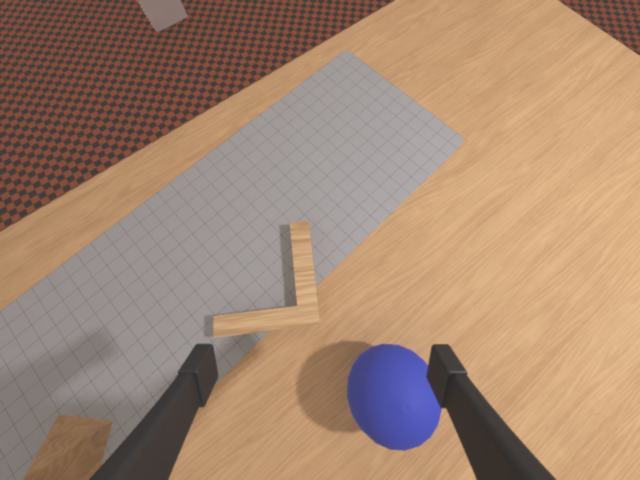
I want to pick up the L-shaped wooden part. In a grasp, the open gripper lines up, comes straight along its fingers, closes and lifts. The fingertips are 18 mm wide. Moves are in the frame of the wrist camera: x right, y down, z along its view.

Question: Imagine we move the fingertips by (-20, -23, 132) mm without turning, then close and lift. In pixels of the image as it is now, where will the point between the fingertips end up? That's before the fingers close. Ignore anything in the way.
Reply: (300, 275)

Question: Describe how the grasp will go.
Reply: It's held firmly, and lifts cleanly.

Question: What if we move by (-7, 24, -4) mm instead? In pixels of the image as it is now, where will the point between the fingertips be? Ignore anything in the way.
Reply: (307, 415)

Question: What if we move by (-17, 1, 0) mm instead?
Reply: (287, 363)
